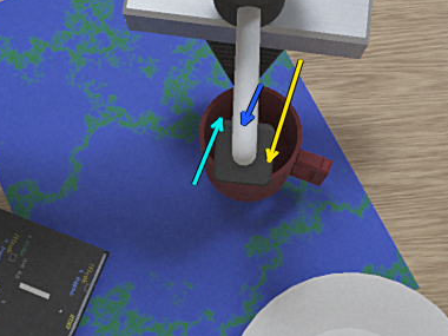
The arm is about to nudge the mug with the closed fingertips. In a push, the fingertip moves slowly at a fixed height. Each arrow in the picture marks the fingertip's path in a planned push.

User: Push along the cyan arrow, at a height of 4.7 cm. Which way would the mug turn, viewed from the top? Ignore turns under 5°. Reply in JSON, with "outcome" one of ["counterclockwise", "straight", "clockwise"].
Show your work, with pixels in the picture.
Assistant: The push goes from (194, 183) to (220, 119).
In the picture, it goes mostly up.
The center of mass is at (255, 151). Projected to the push's height, it's at (256, 146).
The push's line passes left of the center of mass.
Pushing up, left of the center of mass, turns it clockwise.
Answer: {"outcome": "clockwise"}
